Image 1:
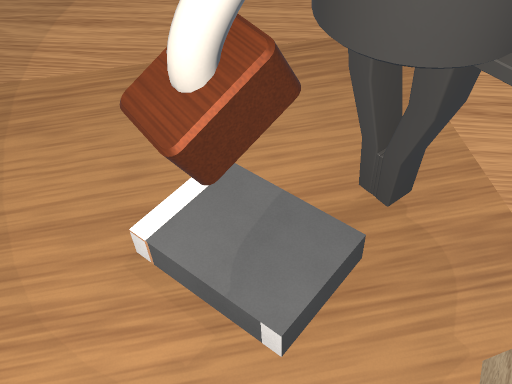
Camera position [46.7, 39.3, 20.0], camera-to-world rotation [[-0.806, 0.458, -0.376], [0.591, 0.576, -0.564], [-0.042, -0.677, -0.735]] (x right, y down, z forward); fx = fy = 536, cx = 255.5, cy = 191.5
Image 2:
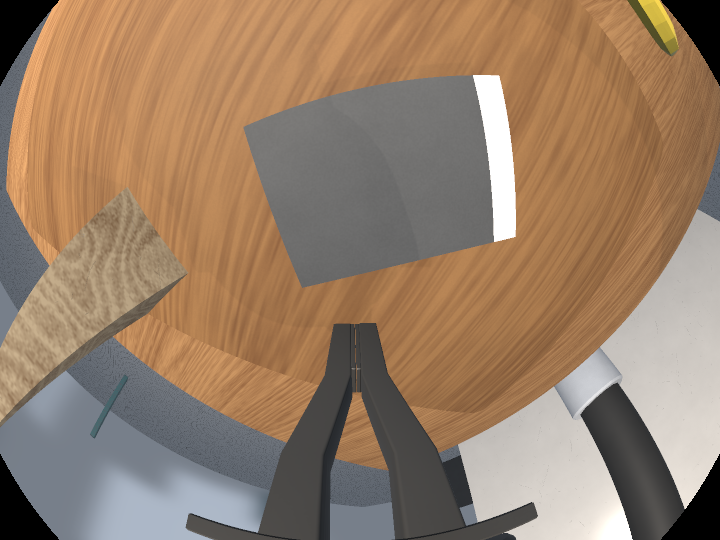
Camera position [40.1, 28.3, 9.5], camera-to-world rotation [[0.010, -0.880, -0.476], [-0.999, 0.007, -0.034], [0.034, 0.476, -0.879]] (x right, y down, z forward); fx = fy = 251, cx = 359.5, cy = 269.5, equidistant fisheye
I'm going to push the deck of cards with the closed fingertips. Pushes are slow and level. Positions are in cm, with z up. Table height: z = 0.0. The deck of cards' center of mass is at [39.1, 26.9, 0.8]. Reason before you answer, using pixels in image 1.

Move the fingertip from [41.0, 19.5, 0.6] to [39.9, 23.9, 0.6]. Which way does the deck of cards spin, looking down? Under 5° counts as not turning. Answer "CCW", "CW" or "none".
Center of mass: [246, 243]
Path: [134, 174] to [198, 214]
Looking along the push, its line passes 0.1 cm left of the center of mass.
That leaves almost no lever to turn it.
Answer: none
